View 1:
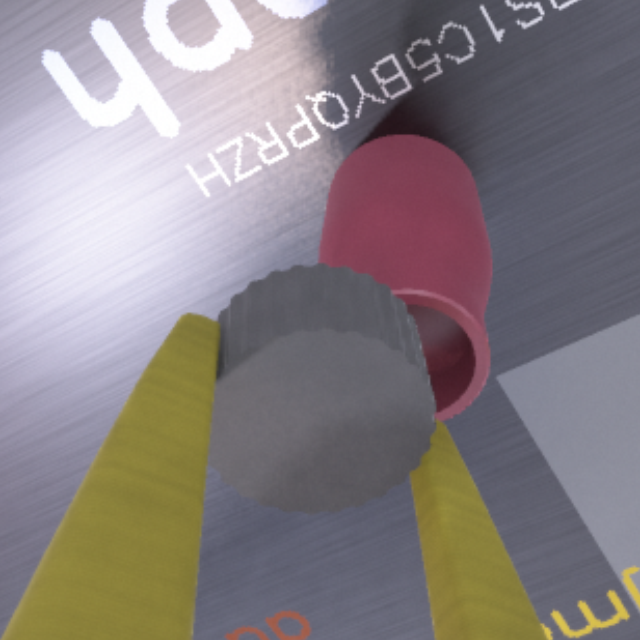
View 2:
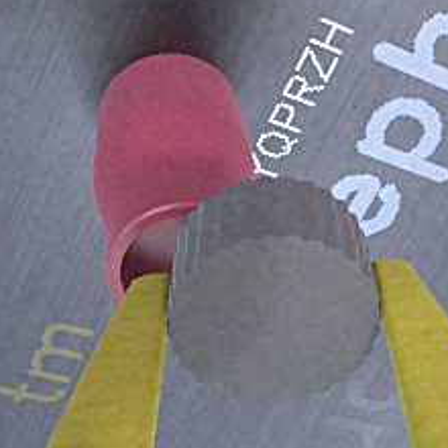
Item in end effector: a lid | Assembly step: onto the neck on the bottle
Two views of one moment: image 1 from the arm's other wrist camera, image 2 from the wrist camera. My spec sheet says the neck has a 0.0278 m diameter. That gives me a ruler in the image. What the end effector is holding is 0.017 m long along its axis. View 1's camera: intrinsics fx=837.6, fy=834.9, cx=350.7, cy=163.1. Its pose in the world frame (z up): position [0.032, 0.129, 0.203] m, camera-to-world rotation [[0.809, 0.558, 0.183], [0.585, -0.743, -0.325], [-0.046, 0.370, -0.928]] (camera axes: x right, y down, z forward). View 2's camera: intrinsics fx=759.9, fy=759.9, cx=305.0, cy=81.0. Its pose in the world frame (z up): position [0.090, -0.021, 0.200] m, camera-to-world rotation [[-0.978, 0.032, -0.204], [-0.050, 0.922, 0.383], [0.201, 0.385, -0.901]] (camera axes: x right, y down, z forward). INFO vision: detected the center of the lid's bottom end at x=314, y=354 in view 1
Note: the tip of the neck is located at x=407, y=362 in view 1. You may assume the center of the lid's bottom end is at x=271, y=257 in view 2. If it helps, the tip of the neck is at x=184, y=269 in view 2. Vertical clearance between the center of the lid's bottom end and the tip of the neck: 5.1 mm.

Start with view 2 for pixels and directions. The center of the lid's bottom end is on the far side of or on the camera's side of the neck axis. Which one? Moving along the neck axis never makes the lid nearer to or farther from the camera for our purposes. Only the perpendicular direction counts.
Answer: Camera's side

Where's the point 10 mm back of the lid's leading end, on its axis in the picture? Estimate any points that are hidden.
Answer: x=273, y=295

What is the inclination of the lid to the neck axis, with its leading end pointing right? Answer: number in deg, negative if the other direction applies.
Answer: 7

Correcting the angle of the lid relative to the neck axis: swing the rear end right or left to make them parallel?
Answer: Right

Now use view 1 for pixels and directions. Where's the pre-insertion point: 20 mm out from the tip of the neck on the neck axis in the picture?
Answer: x=409, y=444

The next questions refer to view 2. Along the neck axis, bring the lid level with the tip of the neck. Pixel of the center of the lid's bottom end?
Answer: x=267, y=240

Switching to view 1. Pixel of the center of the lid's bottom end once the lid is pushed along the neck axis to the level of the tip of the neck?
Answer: x=317, y=336

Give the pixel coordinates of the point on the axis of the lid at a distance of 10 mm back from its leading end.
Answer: x=317, y=395

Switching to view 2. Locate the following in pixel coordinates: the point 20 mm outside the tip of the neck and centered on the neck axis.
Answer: x=191, y=346

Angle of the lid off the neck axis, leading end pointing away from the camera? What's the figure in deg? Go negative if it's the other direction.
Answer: -1

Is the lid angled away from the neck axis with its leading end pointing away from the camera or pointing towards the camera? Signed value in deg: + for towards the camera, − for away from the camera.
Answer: 1

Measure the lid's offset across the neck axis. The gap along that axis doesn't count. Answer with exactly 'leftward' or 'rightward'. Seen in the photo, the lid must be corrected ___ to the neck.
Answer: leftward

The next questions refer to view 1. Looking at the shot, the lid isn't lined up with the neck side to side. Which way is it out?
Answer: Left
